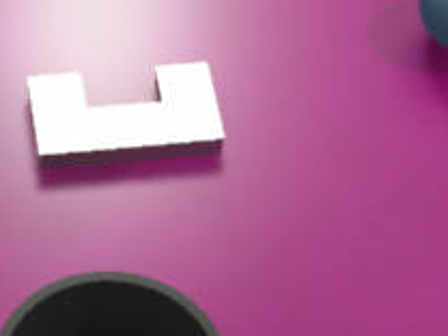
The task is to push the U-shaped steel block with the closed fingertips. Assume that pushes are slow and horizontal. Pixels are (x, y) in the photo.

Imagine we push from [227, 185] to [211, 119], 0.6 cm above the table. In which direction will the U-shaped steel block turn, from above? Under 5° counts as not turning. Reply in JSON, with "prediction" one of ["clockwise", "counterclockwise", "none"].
{"prediction": "counterclockwise"}
